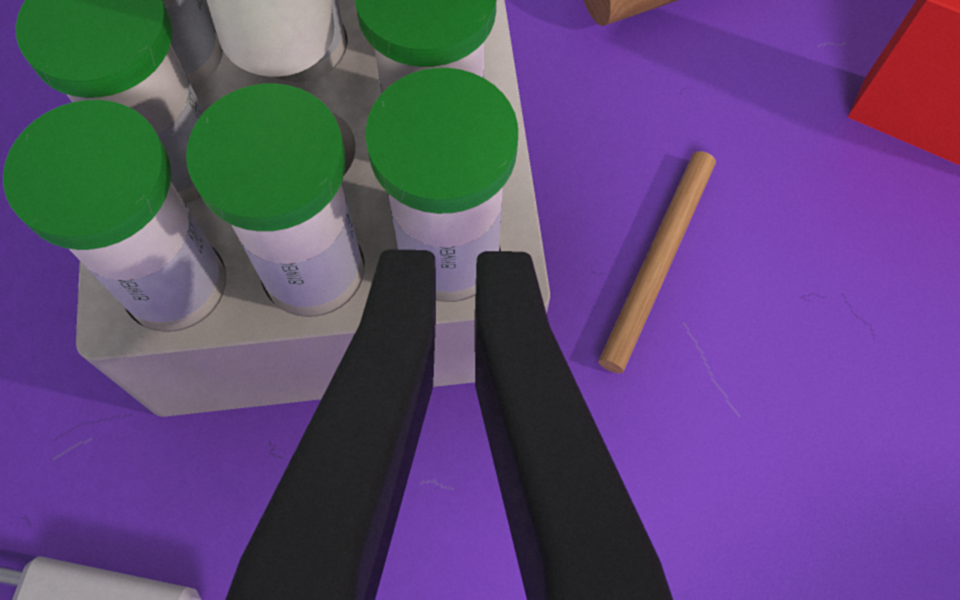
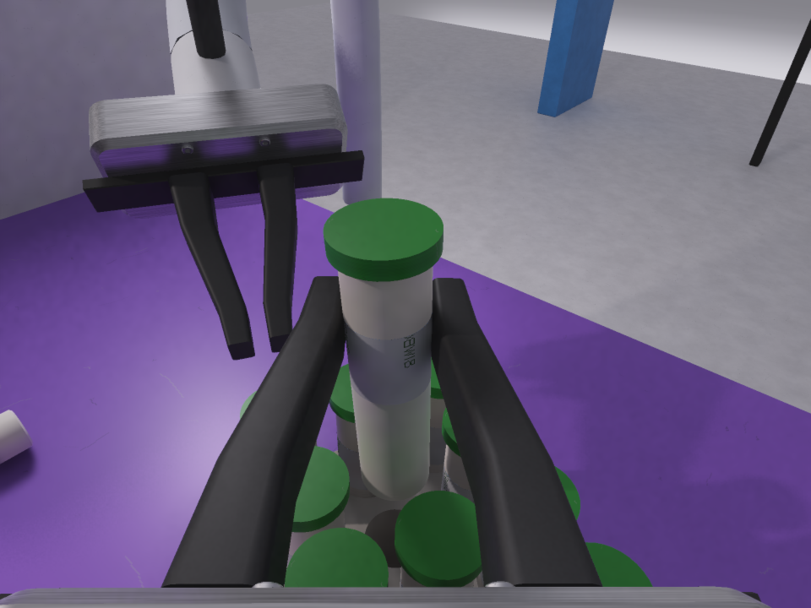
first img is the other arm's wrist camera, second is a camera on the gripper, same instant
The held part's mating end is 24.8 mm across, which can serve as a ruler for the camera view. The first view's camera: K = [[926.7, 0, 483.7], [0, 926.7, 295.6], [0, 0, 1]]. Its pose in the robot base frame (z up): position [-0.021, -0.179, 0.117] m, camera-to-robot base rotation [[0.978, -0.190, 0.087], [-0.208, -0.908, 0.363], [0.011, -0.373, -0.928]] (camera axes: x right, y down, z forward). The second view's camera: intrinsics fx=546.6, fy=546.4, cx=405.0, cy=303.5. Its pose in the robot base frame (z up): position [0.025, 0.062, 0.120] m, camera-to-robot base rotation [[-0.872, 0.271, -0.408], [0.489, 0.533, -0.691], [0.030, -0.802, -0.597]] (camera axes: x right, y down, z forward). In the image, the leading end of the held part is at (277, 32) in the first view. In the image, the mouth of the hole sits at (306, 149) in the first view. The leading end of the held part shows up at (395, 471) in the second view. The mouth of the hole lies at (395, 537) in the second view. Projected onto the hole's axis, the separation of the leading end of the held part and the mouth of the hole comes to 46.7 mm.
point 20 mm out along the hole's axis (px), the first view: (292, 106)
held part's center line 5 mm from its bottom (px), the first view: (273, 16)
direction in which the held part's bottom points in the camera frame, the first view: [-0.07, 0.39, 0.92]
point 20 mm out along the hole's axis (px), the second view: (396, 509)
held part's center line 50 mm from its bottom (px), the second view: (390, 376)
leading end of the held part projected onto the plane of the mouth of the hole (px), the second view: (393, 541)
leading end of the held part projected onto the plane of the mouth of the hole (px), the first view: (311, 145)
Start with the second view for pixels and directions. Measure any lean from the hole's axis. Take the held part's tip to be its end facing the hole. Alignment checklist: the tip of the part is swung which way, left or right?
right
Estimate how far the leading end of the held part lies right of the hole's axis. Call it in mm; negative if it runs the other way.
-1.0
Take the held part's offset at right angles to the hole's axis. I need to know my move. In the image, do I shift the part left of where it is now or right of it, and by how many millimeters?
Right of it, 1.0 mm
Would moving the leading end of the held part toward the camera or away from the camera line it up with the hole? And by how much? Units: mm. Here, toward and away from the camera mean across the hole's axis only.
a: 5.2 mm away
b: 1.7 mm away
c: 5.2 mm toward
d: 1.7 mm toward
b
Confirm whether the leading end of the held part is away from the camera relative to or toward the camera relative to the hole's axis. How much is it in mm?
toward, 1.7 mm
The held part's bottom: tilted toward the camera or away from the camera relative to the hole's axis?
away
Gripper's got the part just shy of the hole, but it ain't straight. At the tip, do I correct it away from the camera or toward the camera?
Toward
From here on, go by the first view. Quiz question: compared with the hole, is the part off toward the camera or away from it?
Away from it
